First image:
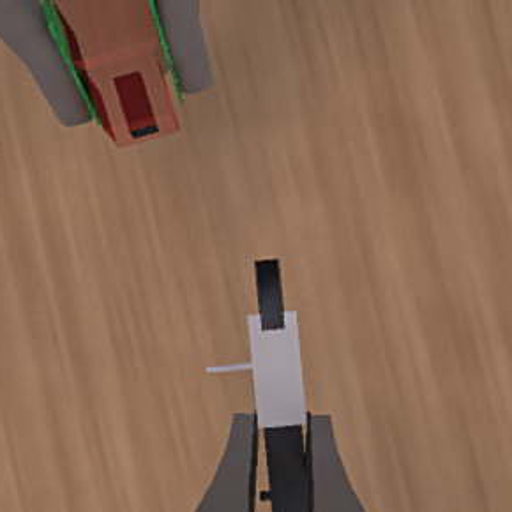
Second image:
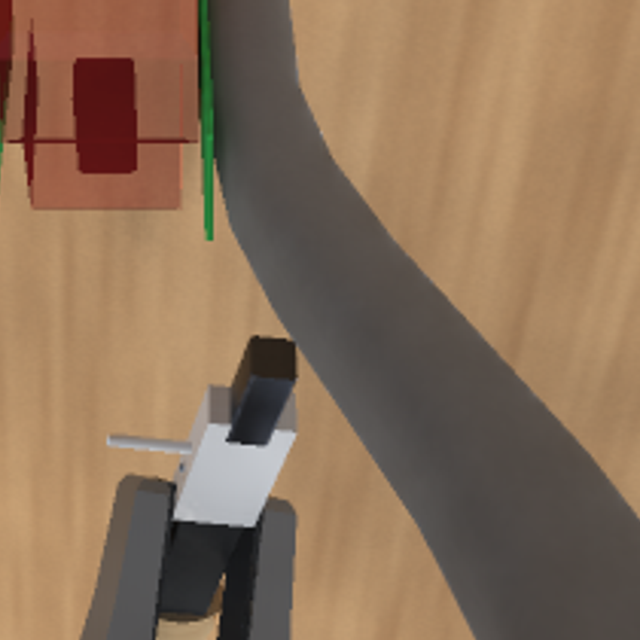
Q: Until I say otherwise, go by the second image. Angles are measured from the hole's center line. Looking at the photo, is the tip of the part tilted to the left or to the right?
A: To the right.
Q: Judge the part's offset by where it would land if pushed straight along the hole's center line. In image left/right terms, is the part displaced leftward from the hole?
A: No
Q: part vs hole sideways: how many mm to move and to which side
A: 14.6 mm, left
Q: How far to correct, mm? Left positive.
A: 14.6 mm
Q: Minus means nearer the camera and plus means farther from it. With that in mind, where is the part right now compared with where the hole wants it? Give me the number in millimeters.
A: -3.8 mm
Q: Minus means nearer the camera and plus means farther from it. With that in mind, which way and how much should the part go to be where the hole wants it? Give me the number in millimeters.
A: +3.8 mm
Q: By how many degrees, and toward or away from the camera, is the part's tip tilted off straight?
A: 2 degrees, away from the camera.
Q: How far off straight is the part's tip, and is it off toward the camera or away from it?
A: 2°, away from the camera
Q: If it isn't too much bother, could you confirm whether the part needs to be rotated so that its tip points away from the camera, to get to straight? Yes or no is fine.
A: No
